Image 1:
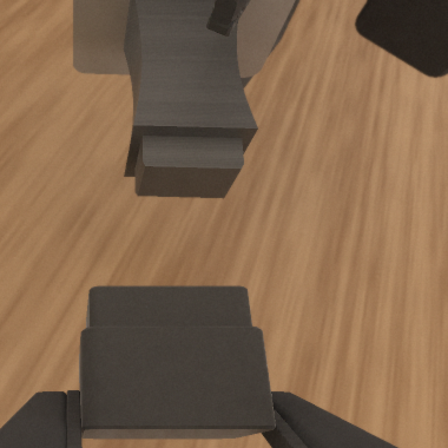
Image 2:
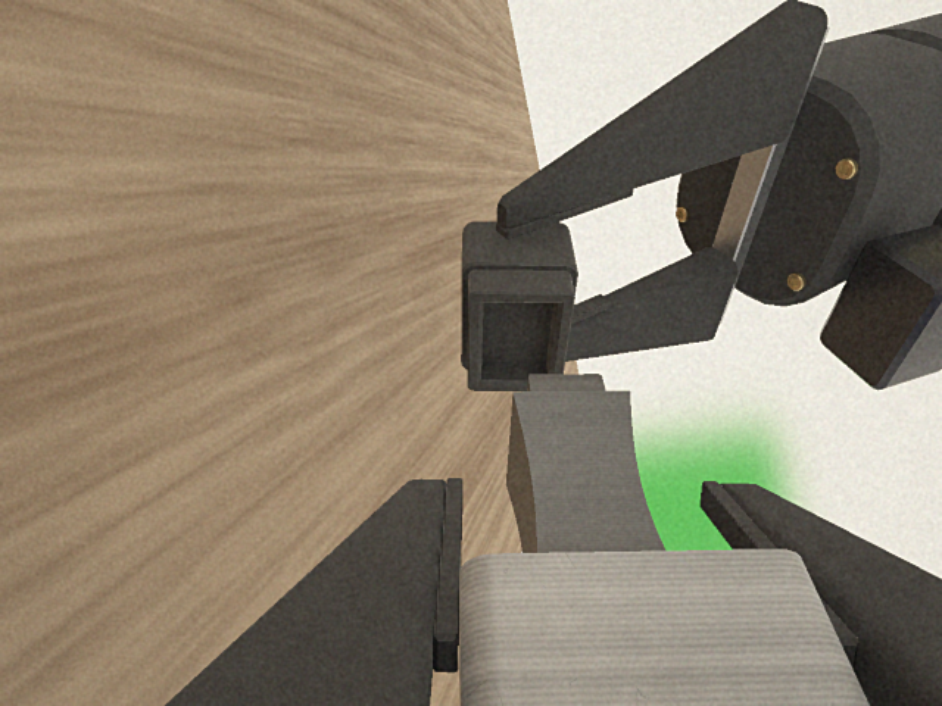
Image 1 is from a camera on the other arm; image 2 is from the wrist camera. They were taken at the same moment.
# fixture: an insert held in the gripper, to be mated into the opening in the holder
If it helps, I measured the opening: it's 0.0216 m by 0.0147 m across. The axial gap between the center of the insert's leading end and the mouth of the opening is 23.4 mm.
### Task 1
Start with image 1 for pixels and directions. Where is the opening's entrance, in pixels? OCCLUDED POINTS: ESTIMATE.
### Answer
(159, 304)
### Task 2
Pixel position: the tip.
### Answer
(186, 183)
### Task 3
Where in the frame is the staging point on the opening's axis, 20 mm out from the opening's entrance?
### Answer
(153, 211)
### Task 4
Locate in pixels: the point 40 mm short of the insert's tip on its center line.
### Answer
(179, 25)
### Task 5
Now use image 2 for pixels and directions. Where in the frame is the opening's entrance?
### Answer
(517, 346)
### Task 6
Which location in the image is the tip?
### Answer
(558, 412)
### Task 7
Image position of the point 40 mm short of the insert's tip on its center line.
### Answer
(599, 642)
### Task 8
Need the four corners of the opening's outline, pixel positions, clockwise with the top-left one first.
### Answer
(483, 305), (558, 306), (548, 383), (481, 382)
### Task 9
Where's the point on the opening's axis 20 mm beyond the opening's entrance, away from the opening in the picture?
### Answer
(523, 419)
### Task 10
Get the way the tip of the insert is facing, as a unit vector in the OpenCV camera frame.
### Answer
[-0.02, -0.66, 0.75]
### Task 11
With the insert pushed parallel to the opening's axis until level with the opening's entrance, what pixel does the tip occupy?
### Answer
(547, 325)
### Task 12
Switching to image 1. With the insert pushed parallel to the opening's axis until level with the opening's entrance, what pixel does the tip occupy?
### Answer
(197, 294)
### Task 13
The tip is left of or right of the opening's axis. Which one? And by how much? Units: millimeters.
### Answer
right, 7.0 mm
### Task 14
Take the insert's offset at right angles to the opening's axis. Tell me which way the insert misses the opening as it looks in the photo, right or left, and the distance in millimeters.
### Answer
Right, 7.0 millimeters
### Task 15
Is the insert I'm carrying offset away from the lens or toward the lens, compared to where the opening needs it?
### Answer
It's offset toward the lens.
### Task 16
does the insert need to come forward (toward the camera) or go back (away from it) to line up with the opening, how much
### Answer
back, 4.2 mm
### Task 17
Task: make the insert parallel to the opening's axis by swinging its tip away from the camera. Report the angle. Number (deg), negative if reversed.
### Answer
-1.3
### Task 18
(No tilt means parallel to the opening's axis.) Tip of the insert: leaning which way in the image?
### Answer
Left
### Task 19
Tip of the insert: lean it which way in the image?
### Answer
Right
